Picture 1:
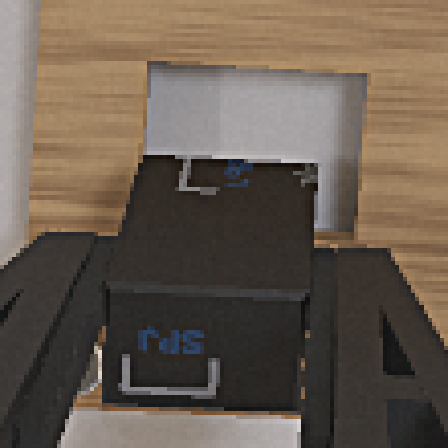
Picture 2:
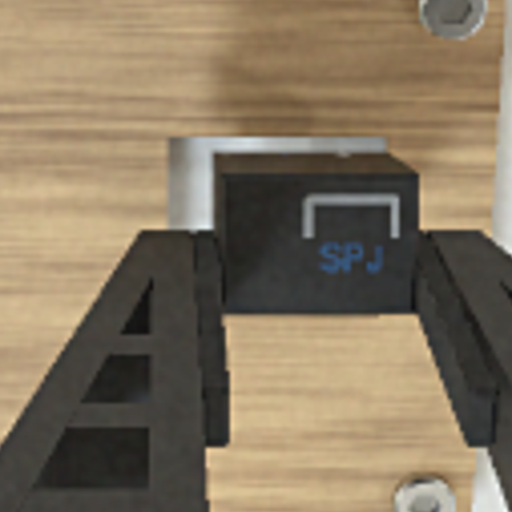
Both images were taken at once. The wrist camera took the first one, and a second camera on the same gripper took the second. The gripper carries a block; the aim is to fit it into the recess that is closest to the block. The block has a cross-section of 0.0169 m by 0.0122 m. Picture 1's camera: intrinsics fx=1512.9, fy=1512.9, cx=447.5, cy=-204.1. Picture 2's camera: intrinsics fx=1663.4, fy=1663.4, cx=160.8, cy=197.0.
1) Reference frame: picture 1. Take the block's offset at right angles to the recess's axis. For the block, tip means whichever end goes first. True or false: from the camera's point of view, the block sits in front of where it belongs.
False
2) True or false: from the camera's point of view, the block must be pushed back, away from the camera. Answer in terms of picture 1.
False
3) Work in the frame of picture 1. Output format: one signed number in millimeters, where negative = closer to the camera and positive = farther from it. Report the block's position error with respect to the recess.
3.7
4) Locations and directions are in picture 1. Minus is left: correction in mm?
1.1 mm
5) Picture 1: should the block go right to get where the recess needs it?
yes
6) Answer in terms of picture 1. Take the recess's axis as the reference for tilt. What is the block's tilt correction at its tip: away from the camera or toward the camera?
The tip needs 12° away from the camera.
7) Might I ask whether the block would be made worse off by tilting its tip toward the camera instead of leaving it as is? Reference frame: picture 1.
Yes
